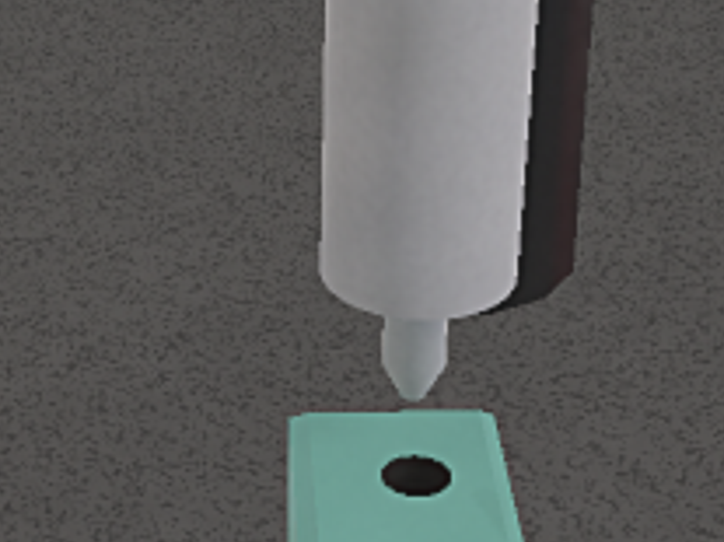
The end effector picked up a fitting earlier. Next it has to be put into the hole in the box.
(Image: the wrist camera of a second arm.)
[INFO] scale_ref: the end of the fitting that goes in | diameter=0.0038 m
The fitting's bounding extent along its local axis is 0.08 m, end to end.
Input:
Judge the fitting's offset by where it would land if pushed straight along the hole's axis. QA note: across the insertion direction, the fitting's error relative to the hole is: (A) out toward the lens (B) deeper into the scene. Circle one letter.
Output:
B
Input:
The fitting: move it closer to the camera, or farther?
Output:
Closer
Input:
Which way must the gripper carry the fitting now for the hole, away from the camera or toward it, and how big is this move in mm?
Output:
Toward the camera, 3.7 mm.
